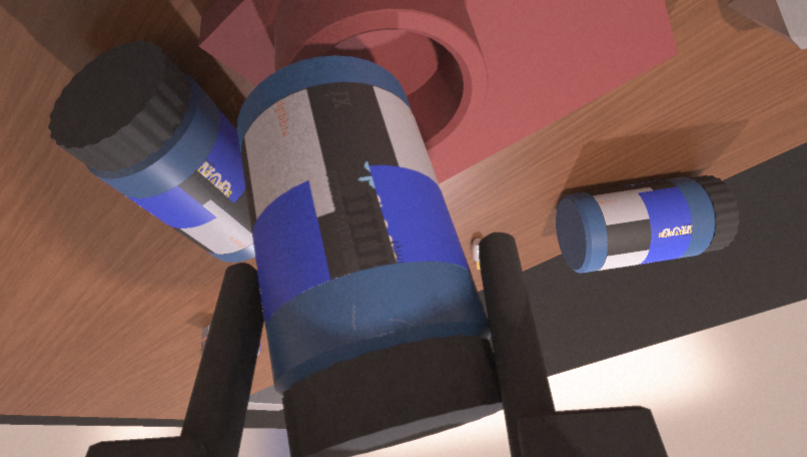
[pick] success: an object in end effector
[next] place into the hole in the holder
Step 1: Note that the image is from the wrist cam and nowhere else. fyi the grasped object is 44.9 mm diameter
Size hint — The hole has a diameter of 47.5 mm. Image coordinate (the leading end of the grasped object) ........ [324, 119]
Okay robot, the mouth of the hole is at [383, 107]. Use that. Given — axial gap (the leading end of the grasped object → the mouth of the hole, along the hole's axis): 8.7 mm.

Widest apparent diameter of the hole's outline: 166 px
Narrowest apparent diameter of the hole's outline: 122 px
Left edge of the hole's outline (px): [302, 118]
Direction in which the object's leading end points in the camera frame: [-0.25, -0.86, 0.44]
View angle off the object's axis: 48°
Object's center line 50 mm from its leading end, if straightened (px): [340, 291]
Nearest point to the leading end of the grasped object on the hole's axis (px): [388, 129]
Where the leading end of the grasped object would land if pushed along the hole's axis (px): [322, 96]

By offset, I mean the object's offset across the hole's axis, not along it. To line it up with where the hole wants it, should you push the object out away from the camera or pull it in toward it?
Push out

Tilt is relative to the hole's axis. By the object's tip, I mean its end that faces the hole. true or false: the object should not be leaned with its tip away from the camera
false

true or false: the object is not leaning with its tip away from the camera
true

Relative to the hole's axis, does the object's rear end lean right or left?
Right

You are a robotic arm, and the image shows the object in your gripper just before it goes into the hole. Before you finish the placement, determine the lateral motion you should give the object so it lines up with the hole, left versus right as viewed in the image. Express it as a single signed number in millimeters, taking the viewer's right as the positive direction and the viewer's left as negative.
+17 mm

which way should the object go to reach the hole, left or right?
right
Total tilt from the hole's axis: 7°
